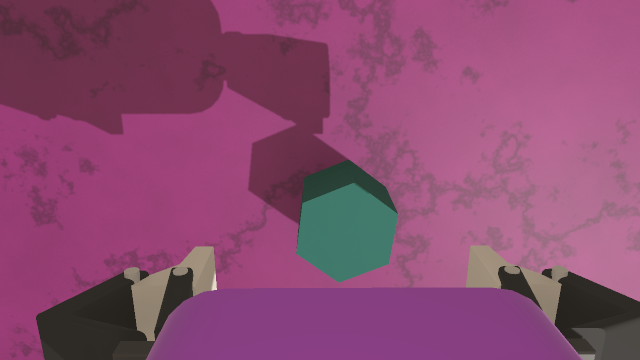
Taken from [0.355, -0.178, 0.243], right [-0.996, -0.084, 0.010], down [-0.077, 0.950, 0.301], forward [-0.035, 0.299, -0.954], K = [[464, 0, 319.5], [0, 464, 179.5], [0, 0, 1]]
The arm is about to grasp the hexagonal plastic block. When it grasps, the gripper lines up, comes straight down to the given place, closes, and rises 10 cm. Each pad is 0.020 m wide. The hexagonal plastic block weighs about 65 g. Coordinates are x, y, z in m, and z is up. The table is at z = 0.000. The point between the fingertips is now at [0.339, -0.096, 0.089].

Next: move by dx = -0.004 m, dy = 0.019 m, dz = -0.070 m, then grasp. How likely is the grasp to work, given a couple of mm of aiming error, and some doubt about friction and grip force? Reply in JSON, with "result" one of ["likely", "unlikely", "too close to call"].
{"result": "likely"}

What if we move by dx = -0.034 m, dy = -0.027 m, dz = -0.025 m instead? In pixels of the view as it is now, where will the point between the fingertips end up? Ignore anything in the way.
[428, 187]

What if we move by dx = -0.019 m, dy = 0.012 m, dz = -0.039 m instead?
[376, 255]

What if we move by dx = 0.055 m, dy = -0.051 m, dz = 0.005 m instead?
[189, 125]
